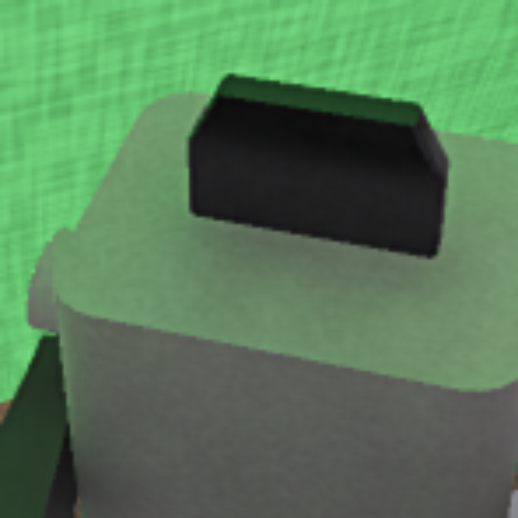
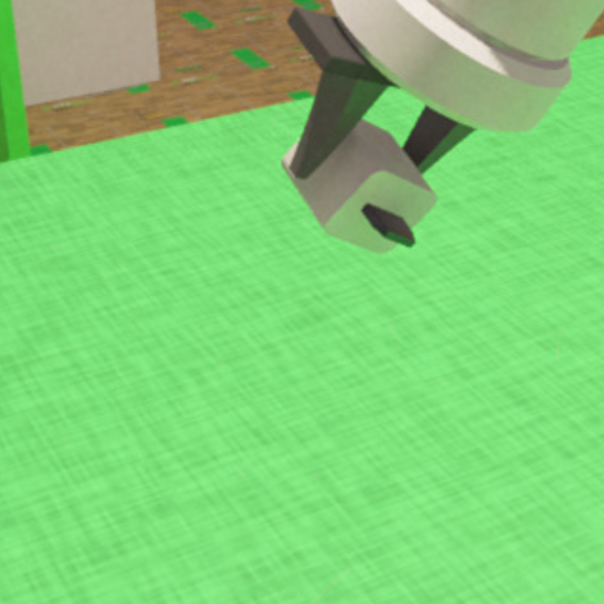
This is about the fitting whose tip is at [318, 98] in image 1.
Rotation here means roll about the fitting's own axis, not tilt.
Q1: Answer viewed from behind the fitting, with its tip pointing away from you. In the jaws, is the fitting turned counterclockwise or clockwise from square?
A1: Counterclockwise

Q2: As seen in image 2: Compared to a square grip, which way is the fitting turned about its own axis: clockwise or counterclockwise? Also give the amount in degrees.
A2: Clockwise, 12.2°

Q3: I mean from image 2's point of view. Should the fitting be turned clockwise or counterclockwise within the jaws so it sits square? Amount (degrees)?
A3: Counterclockwise, 12.2°
